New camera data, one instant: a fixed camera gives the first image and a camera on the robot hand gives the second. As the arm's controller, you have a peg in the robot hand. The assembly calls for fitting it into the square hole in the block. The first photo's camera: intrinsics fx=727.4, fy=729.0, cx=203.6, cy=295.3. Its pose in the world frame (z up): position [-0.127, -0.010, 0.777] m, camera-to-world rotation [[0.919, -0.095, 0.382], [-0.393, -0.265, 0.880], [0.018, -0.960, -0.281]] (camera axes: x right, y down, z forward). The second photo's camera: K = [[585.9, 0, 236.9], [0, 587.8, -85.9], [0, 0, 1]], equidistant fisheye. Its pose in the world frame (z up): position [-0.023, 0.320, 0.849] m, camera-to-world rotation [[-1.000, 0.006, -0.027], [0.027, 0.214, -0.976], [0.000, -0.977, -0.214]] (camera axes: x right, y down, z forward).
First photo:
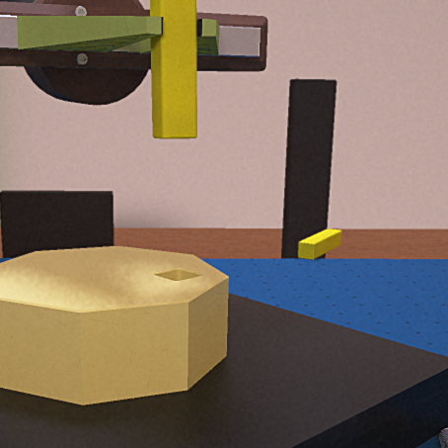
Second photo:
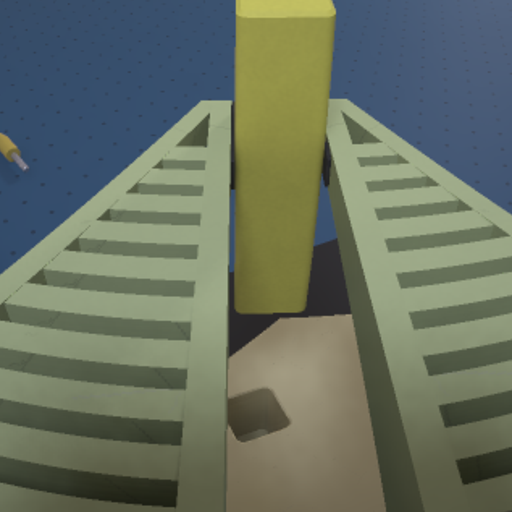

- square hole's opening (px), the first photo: x=177, y=274
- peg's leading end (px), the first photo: x=174, y=138
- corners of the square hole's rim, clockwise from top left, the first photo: x=151, y=273, x=179, y=267, x=203, y=274, x=176, y=281
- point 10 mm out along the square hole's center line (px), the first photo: x=177, y=248
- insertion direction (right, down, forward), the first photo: [-0.02, 0.96, 0.28]
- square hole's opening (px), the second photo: x=254, y=413
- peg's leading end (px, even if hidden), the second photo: x=269, y=288
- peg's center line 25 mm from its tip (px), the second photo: x=274, y=199
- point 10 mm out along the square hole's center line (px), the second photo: x=255, y=395
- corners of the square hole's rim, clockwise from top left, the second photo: x=217, y=401, x=268, y=385, x=292, y=424, x=239, y=443
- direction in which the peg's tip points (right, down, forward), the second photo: [0.00, 0.97, 0.26]
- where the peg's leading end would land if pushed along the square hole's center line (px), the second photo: x=262, y=410
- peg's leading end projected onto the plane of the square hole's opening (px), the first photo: x=173, y=275
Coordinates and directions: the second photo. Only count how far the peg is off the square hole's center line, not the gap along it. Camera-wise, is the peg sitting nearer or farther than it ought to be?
farther
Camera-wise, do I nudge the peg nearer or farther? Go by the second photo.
nearer
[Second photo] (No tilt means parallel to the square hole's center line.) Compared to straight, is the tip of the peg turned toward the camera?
No
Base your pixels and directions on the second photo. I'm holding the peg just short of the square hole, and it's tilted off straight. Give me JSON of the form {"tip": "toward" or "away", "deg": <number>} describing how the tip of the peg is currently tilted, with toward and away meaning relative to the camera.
{"tip": "away", "deg": 3}
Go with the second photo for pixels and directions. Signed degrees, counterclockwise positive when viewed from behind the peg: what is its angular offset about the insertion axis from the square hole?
-23
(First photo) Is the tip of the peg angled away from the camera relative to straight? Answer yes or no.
no
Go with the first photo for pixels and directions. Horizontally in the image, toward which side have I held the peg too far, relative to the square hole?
The left.
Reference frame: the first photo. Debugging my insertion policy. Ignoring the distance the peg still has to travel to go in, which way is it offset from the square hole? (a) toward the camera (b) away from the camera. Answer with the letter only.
a
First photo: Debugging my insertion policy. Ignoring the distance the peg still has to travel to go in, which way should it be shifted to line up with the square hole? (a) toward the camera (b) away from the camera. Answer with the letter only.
b
